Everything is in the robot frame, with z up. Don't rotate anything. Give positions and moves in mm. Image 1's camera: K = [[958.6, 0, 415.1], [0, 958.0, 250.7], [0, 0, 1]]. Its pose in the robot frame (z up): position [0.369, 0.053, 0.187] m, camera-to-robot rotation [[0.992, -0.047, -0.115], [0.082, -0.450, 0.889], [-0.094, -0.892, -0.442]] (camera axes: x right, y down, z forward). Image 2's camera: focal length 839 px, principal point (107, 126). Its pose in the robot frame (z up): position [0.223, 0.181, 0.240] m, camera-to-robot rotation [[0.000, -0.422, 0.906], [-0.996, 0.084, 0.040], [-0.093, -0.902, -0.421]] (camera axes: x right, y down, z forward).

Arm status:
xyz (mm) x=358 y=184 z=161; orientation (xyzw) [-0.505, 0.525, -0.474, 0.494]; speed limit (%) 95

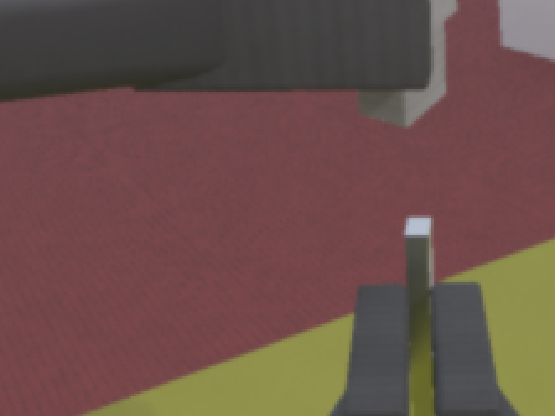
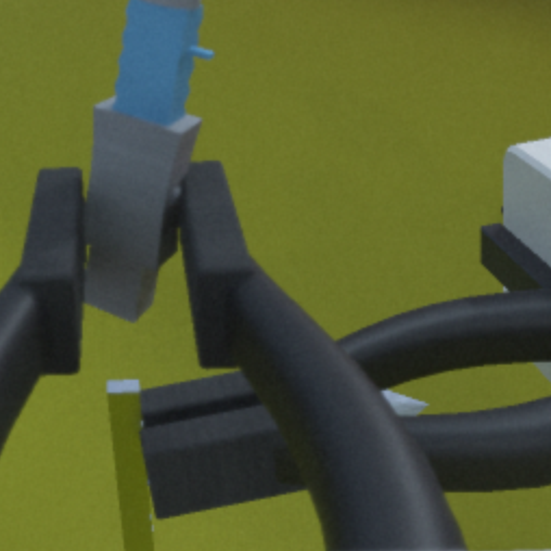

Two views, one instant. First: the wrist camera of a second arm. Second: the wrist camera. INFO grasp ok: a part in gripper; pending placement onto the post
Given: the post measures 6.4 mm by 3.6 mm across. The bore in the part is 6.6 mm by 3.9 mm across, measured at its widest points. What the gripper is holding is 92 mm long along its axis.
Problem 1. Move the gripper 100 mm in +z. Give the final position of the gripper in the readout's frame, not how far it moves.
x=358 y=184 z=261
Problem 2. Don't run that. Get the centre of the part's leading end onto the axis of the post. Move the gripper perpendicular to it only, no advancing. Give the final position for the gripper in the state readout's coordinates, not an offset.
x=360 y=185 z=161
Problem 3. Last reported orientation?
[-0.505, 0.525, -0.474, 0.494]
